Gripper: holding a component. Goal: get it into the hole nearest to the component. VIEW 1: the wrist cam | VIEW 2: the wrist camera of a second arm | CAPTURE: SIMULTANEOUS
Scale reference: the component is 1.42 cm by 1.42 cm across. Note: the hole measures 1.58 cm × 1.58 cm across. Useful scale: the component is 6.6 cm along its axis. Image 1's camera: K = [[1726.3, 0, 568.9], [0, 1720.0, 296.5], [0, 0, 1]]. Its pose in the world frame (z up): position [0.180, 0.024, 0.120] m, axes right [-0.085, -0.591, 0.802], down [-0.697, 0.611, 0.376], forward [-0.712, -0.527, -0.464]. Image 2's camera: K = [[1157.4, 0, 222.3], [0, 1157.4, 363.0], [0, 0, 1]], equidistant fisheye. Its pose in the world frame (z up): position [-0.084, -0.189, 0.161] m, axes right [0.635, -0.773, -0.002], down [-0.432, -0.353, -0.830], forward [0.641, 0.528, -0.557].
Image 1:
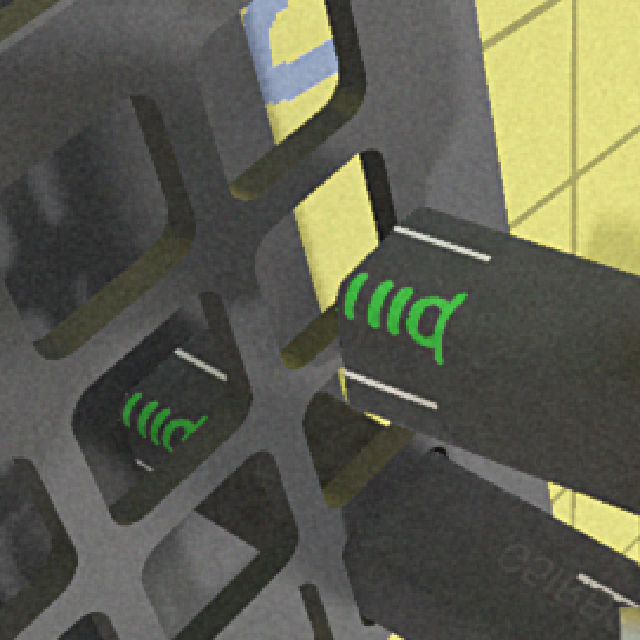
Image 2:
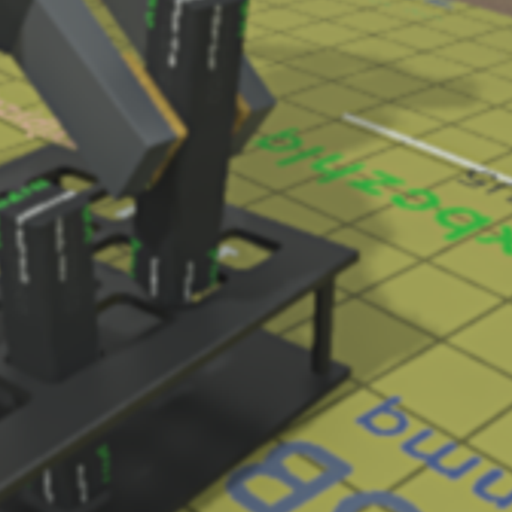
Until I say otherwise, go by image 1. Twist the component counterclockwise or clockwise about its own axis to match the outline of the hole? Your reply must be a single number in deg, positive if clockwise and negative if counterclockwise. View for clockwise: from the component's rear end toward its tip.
-8
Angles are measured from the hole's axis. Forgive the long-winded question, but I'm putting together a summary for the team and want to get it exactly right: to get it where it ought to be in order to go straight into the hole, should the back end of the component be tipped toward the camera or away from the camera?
Toward
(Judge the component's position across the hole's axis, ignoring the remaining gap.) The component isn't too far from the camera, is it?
Yes, it is.
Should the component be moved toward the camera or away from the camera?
toward the camera
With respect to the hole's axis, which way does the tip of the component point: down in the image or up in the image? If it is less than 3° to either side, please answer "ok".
Down
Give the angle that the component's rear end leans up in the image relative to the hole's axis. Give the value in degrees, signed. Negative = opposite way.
6
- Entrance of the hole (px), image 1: (333, 260)
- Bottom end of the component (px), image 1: (385, 305)
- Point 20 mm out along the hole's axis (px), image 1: (521, 353)
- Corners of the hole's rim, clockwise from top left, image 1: (248, 249), (379, 136), (408, 270), (288, 382)
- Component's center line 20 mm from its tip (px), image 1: (592, 378)
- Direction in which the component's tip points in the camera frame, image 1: [-0.88, -0.29, 0.37]
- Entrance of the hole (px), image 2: (182, 279)
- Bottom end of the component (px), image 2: (172, 280)
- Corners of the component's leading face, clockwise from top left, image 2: (125, 275), (176, 254), (218, 286), (168, 309)
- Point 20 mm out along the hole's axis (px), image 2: (181, 197)
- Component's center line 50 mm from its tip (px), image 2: (192, 68)
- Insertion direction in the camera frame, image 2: [0.00, 0.83, 0.56]
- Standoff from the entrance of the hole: 3 mm
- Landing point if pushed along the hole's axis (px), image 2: (172, 292)
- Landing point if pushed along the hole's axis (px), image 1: (360, 292)
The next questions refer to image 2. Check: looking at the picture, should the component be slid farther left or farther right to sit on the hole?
Farther right
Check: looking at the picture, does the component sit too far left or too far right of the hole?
Too far left
